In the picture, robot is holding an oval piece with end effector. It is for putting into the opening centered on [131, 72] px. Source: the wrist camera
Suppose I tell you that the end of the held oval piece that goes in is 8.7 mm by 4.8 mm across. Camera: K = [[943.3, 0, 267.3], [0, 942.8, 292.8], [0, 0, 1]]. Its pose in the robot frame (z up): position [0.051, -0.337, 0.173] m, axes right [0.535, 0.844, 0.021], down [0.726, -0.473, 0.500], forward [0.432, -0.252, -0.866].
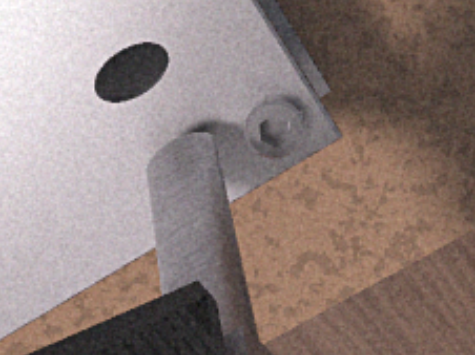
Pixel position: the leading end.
(180, 157)
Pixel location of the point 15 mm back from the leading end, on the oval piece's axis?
(196, 249)
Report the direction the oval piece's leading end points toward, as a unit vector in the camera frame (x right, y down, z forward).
[-0.17, -0.70, 0.70]
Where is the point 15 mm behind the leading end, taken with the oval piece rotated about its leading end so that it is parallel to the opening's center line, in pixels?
(171, 216)
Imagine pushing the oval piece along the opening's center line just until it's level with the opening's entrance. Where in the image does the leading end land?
(182, 148)
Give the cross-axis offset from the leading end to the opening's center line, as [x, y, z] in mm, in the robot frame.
[-9.9, 0.3, 0.0]
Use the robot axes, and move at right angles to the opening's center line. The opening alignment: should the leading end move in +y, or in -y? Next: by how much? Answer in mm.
+y, 0.3 mm
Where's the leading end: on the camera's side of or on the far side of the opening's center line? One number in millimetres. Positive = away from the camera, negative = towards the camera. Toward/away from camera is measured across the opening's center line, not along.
+6.8
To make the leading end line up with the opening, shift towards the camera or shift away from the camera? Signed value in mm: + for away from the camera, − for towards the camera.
-6.8
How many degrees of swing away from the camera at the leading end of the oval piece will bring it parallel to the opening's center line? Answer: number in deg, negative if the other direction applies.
+12.1
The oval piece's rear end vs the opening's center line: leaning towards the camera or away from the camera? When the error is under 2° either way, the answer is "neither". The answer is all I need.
away
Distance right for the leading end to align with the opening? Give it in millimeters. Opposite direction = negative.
-7.2
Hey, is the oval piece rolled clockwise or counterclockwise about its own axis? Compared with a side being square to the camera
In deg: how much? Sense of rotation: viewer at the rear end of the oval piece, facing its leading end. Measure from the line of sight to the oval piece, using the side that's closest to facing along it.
counterclockwise, 28.4°
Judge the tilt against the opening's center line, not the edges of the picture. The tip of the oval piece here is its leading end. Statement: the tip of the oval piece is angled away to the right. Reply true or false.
false
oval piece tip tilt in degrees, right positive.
-12.3
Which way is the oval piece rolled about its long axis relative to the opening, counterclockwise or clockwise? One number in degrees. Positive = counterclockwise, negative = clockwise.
+1.7
